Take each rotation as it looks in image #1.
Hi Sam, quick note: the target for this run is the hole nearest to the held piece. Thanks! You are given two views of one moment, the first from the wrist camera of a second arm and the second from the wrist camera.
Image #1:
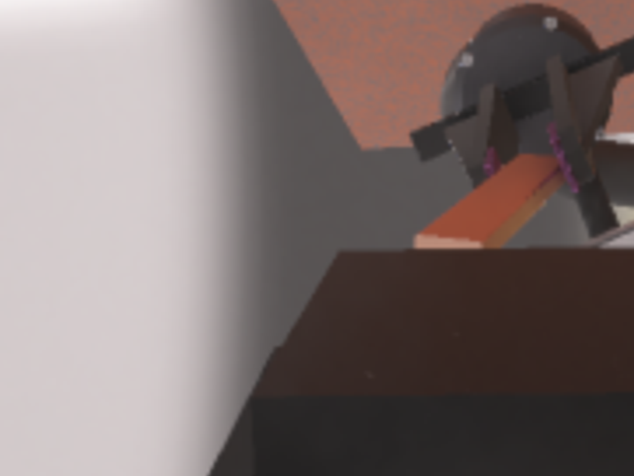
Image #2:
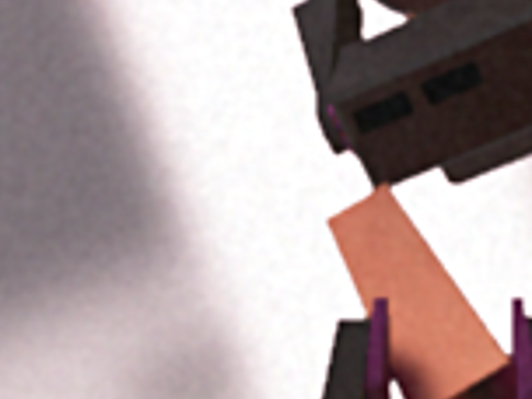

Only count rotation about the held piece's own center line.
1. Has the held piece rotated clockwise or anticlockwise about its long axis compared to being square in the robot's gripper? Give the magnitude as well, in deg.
25.2 degrees clockwise
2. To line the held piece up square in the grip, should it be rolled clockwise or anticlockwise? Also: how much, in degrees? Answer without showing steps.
25.2 degrees anticlockwise
